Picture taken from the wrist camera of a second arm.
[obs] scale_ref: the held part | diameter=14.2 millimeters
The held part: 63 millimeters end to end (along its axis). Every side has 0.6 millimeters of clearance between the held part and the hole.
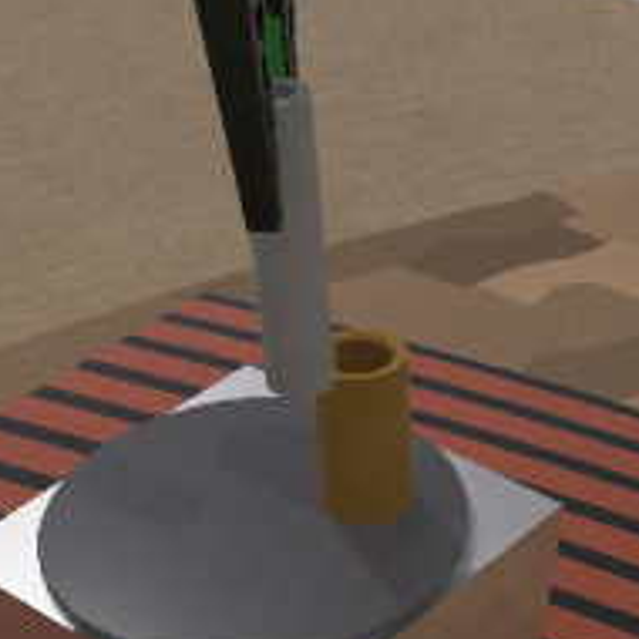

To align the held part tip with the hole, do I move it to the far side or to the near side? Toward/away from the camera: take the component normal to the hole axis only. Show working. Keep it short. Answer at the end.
Tip at (300, 379), hole at (357, 353)
Gap along the axis ≈ 10.4 mm
Pushed straight in, it lands at (304, 421)
Its miss has a component of 64.8 px to the near side
Scale that way ≈ 2.46 px/mm
Offset = 64.8 / 2.46 = 26.3 mm
Answer: Far side
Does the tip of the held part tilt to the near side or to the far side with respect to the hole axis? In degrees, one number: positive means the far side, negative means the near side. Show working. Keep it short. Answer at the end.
If it were straight, the held part would be seen about 58° from end-on
It's seen about 58° from end-on
Its back end leans 58 - 58 = 0°
Answer: 0
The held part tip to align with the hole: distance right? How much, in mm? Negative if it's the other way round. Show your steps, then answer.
Tip at (300, 379), hole at (357, 353)
Gap along the axis ≈ 10.4 mm
Pushed straight in, it lands at (304, 421)
Its miss has a component of 57.9 px left
Scale that way ≈ 4.72 px/mm
Offset = 57.9 / 4.72 = 12.3 mm
Answer: 12.3
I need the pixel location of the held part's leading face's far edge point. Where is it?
(299, 361)
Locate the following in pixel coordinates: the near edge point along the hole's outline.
(359, 371)
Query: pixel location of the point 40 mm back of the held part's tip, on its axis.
(283, 203)
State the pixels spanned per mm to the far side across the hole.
2.3
